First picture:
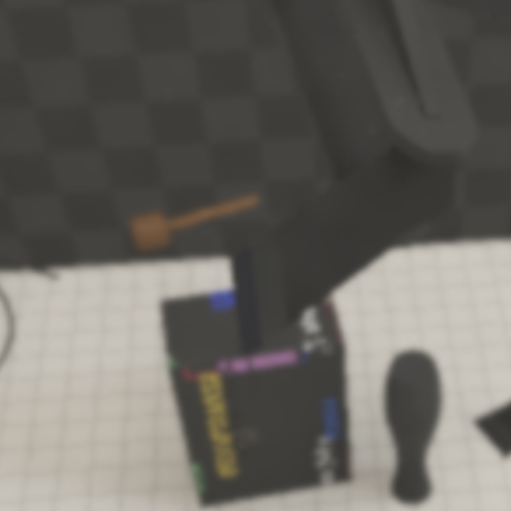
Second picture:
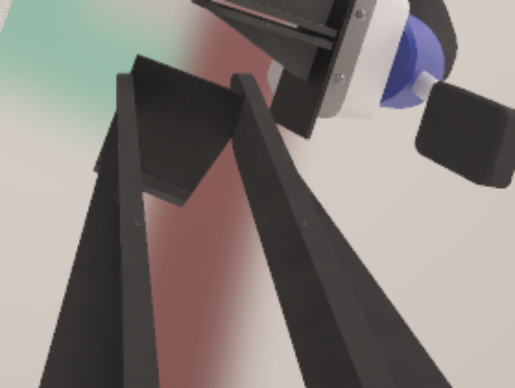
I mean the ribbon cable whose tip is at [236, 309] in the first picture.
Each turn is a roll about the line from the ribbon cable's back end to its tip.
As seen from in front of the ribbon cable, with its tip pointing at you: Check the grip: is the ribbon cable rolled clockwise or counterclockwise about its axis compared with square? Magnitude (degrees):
counterclockwise, 18°
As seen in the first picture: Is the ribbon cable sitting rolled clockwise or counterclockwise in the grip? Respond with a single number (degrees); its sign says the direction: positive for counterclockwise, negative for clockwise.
18
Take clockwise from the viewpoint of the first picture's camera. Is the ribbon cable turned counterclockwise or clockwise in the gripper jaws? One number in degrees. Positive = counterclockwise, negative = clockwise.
18
